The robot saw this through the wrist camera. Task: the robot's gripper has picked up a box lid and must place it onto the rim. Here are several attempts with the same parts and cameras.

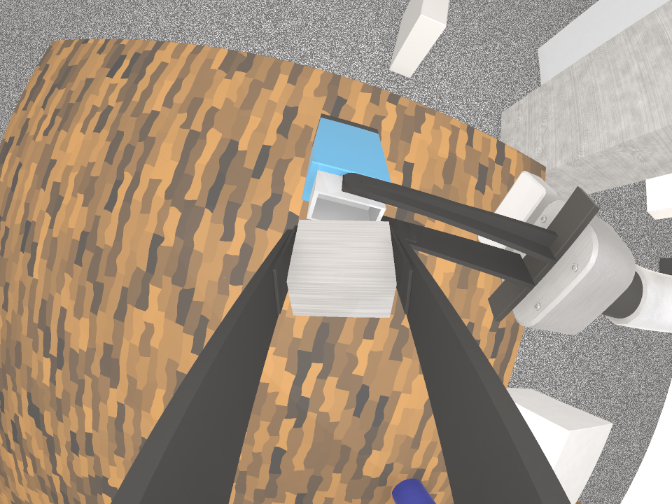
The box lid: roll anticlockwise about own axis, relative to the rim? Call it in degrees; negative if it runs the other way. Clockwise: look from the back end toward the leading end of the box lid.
17

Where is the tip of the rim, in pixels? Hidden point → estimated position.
(345, 213)

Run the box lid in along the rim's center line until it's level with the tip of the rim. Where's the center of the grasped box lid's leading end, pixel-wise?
(343, 221)

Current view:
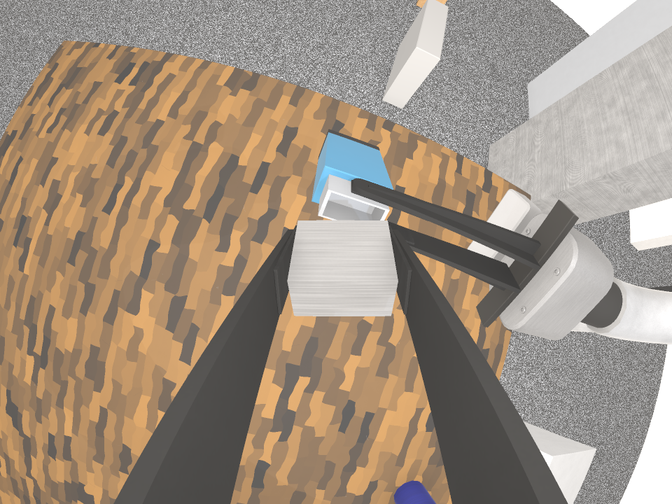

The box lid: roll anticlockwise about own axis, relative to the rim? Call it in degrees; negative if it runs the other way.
21

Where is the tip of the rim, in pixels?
(353, 212)

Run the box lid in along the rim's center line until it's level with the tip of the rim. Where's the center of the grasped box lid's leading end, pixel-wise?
(342, 208)

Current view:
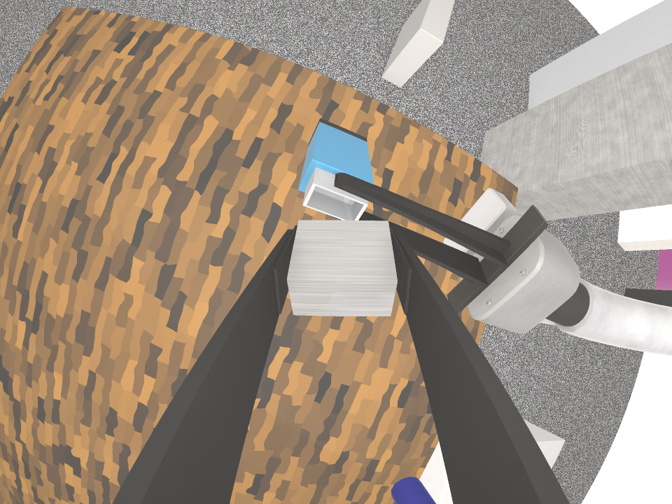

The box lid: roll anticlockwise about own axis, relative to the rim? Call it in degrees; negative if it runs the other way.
25

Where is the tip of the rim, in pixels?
(335, 204)

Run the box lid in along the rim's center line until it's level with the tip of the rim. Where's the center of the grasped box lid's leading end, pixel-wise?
(343, 189)

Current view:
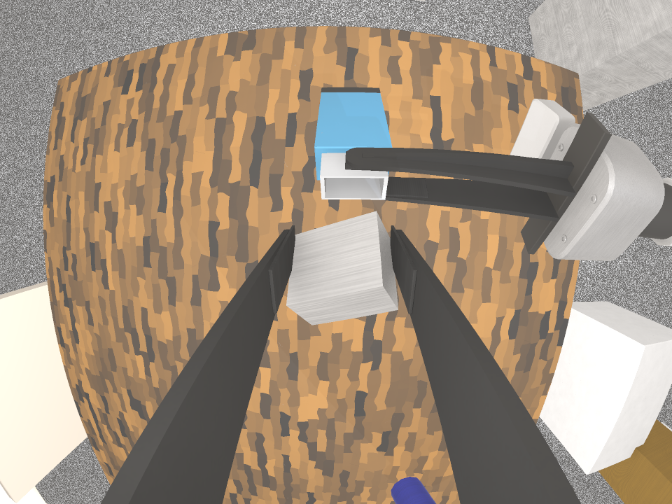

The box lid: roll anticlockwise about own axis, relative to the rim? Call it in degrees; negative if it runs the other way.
24

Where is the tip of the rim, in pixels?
(353, 188)

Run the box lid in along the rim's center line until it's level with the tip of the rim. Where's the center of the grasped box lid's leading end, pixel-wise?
(343, 188)
